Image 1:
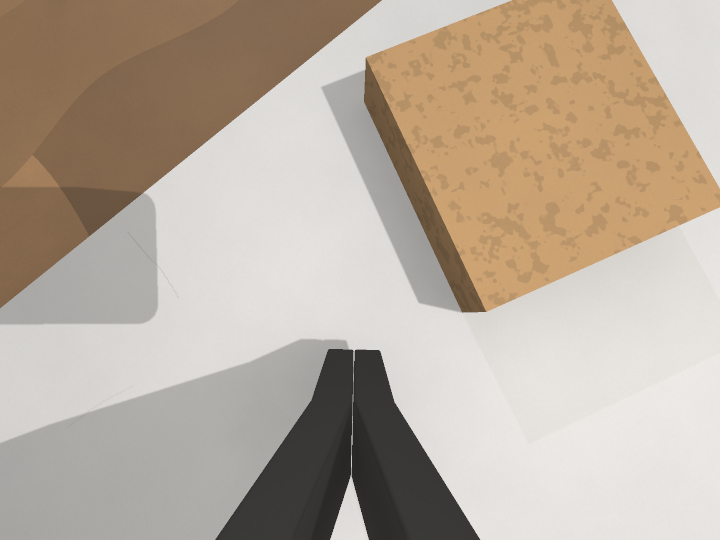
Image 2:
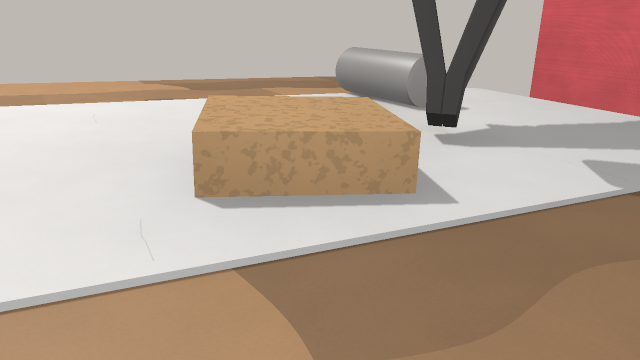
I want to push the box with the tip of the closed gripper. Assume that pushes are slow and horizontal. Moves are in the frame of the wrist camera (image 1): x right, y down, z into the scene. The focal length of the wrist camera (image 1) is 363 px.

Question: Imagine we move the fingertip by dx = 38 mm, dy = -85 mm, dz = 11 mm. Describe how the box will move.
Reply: It slides, and turns clockwise by about 20° (seen from above).

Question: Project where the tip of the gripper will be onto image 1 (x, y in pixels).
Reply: [472, 110]

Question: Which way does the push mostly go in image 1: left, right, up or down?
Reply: up

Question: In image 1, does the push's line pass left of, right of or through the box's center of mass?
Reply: Left of it
